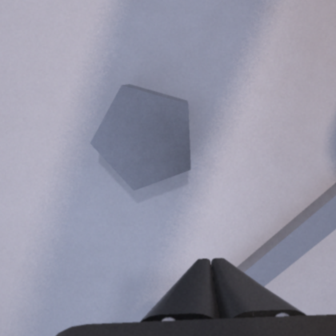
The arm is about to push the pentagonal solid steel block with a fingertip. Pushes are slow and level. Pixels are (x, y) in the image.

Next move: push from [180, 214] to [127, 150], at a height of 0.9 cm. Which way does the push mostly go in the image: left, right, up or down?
up

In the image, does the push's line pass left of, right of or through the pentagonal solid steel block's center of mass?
Left of it

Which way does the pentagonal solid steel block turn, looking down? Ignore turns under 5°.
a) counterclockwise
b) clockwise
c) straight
b
